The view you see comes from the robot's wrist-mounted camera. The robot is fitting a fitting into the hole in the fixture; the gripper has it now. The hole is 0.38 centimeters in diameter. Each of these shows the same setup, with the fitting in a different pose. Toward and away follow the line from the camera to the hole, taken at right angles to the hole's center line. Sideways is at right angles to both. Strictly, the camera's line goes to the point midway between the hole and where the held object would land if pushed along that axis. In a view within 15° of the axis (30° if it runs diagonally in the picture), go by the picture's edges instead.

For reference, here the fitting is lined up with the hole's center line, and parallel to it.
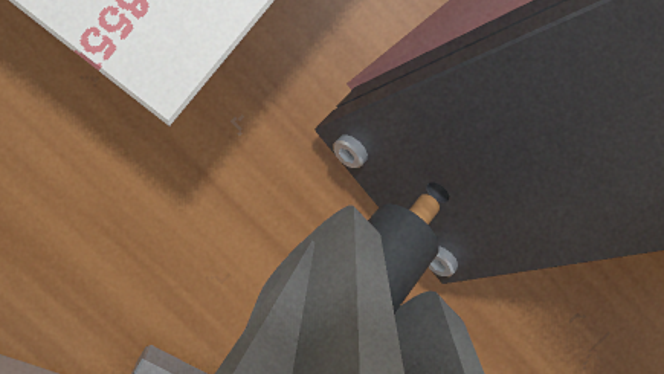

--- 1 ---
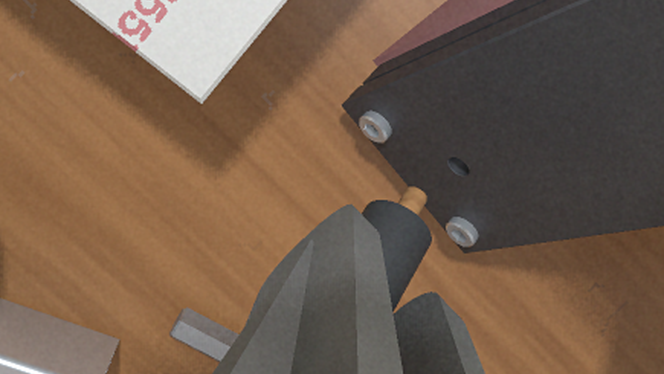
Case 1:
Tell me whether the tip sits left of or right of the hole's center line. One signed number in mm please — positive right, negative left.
-2
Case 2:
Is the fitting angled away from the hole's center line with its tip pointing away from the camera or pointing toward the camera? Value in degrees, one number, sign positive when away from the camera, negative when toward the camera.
5
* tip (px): x=416, y=194
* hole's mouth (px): x=458, y=166
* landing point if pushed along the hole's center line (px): x=451, y=152
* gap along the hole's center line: 10 mm

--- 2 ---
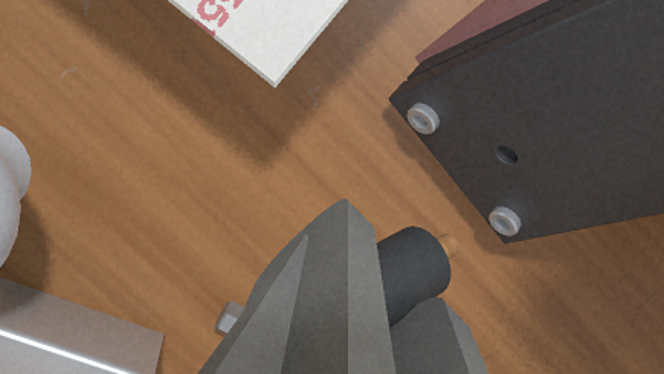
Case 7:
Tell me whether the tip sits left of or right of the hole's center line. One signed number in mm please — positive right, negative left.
1
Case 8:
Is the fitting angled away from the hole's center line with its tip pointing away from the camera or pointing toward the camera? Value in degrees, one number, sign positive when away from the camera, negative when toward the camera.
13
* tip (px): x=449, y=244
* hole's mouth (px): x=506, y=155
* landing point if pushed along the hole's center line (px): x=510, y=161
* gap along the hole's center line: 20 mm

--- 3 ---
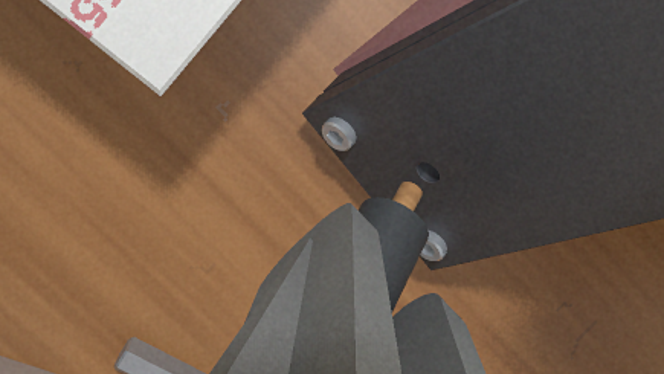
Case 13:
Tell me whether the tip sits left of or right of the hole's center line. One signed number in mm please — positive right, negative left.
0
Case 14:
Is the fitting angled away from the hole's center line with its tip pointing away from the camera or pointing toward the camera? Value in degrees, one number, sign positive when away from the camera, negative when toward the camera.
-3
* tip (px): x=411, y=189
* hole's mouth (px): x=427, y=172
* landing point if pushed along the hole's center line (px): x=421, y=176
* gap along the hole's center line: 3 mm

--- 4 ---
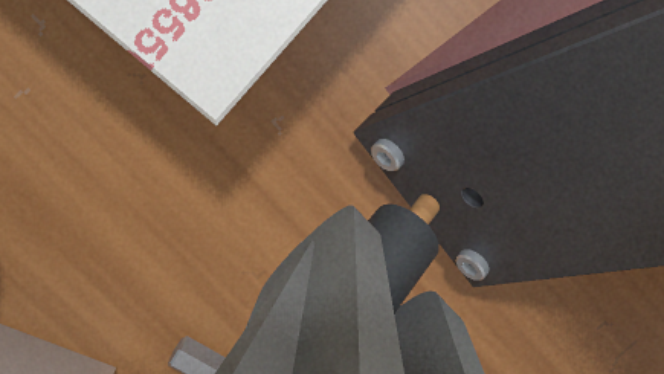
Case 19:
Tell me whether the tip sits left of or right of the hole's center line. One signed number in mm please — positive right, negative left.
-4
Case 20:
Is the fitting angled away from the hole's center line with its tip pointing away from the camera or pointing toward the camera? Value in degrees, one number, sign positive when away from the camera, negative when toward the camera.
1
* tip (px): x=429, y=202
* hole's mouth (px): x=472, y=198
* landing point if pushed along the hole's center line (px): x=453, y=174
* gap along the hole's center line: 7 mm

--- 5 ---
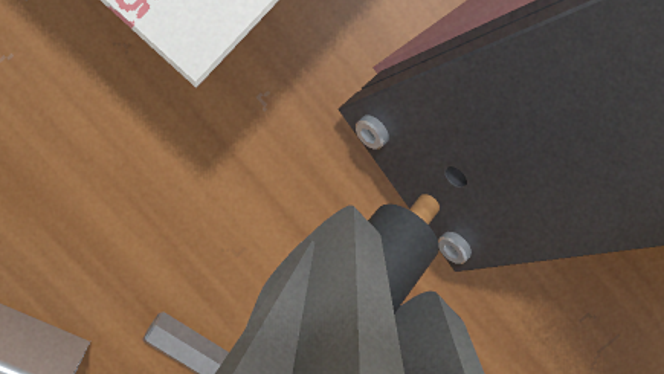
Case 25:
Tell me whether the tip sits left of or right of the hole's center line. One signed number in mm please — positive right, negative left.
0
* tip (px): x=429, y=202
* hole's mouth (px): x=455, y=177
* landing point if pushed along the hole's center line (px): x=452, y=179
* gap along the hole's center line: 6 mm

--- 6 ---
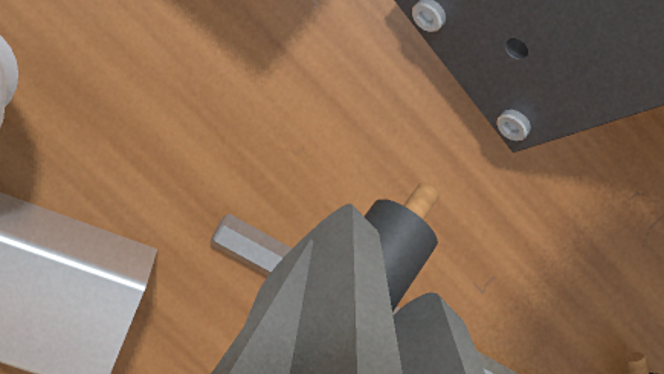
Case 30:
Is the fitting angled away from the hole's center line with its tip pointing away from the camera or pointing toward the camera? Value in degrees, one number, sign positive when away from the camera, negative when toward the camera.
-10
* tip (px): x=428, y=190
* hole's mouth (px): x=516, y=49
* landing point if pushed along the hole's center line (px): x=509, y=88
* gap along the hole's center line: 26 mm
